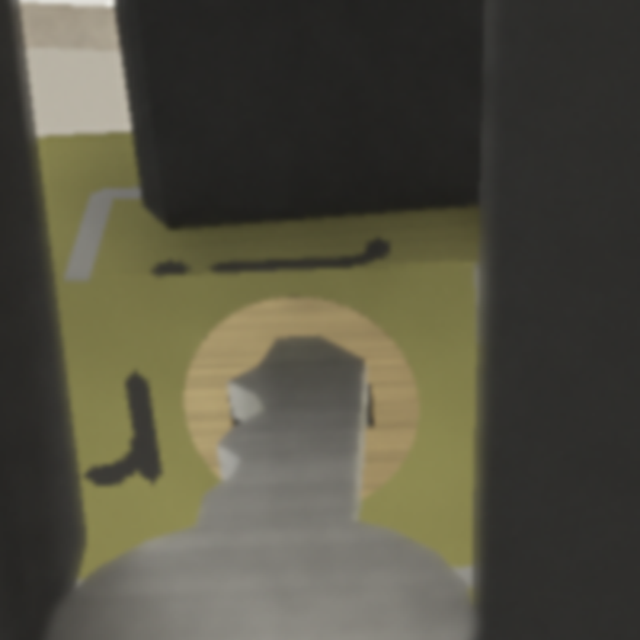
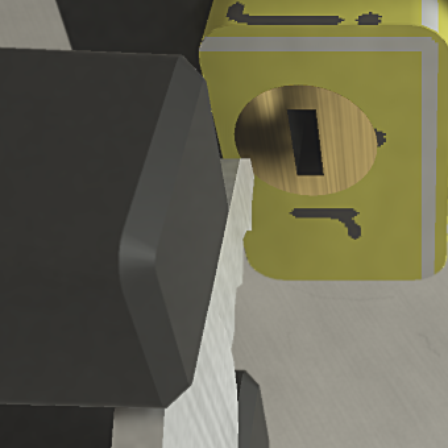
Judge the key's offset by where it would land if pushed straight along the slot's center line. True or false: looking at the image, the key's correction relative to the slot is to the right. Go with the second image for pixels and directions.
True

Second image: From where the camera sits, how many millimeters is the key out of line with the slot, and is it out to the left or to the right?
5.5 mm, to the left

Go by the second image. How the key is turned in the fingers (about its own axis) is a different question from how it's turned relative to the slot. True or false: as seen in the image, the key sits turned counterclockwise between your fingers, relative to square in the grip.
True

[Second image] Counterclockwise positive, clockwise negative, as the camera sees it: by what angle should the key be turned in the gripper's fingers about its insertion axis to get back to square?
-4°
